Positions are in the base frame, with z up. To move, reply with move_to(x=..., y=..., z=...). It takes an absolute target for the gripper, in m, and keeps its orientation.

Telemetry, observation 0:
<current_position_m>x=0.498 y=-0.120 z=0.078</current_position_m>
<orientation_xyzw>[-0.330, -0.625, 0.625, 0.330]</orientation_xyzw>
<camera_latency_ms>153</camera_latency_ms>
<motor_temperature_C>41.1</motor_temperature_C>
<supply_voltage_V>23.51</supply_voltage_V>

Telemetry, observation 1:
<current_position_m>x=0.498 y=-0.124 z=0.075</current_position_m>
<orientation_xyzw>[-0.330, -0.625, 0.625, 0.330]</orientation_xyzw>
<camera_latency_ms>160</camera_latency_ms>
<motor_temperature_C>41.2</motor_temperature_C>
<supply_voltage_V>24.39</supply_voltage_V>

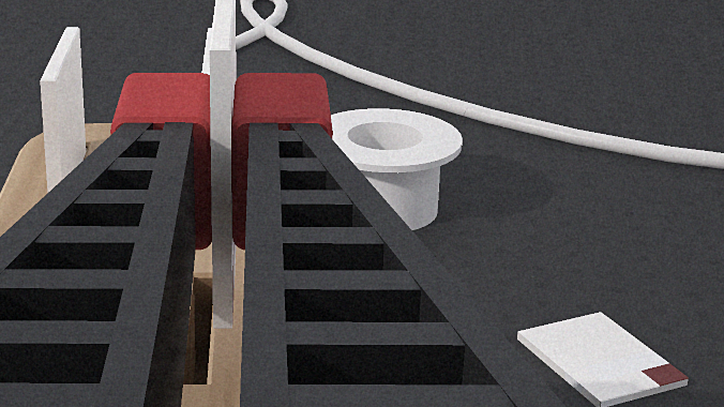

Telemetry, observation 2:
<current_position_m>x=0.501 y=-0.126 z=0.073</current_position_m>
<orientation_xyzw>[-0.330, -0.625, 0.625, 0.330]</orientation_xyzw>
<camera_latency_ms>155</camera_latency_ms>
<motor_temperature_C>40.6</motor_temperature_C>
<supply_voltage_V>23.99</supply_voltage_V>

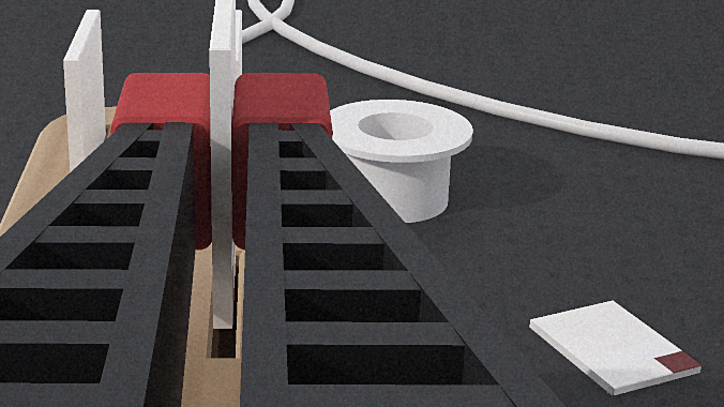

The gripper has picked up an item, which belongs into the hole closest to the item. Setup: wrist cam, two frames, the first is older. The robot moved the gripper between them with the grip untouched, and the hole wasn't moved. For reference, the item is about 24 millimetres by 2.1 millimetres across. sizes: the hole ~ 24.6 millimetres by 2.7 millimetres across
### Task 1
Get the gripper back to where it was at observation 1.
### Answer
move_to(x=0.498, y=-0.124, z=0.075)
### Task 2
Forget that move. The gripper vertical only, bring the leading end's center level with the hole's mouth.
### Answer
move_to(x=0.501, y=-0.126, z=0.070)
